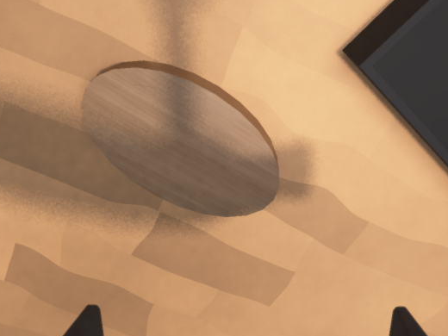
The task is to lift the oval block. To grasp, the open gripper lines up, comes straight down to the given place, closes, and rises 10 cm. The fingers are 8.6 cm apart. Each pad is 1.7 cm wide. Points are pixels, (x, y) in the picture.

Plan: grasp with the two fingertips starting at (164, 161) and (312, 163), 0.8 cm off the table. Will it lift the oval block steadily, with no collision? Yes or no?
No
